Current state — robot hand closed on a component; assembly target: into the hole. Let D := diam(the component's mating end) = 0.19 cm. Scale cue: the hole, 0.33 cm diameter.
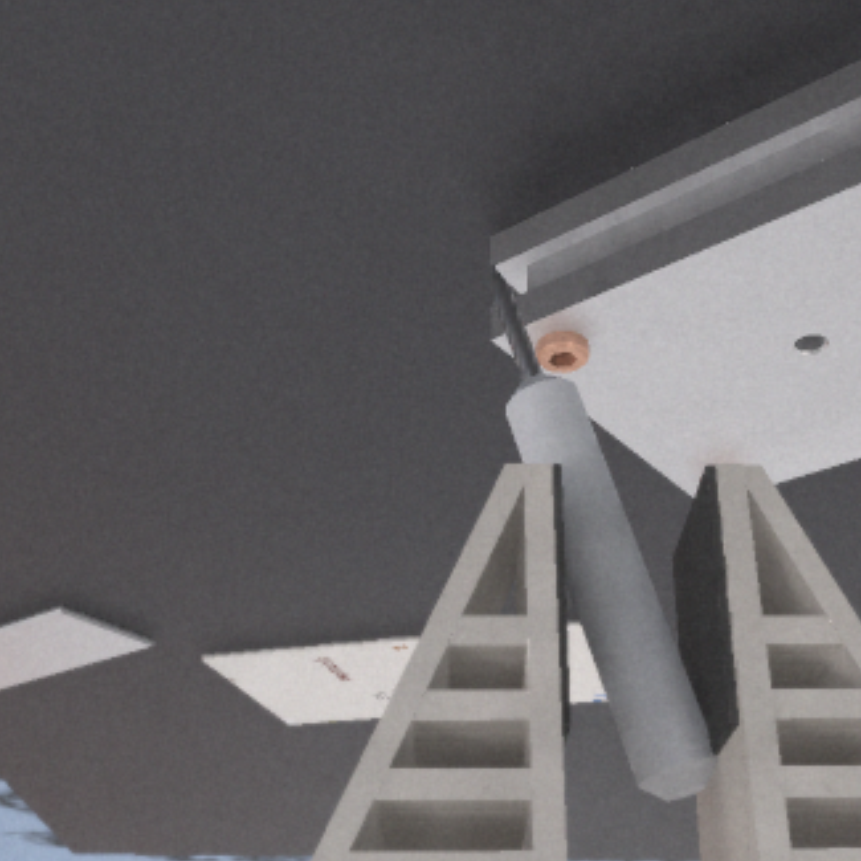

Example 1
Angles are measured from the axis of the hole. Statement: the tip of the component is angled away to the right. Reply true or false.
false
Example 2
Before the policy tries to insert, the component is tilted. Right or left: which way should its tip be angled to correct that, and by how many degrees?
Right, 16 degrees
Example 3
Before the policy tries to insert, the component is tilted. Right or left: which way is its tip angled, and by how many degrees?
Left, 16 degrees
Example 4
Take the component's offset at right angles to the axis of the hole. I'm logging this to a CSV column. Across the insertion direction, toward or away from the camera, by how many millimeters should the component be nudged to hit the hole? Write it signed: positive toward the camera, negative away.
-24
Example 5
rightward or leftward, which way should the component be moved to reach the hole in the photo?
rightward
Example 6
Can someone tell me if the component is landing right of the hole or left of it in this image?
It's landing left of it.
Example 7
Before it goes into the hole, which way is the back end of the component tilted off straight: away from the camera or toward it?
The back end is tilted 4° away from the camera.
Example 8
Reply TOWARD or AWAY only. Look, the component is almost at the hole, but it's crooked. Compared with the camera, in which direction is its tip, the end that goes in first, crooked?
TOWARD
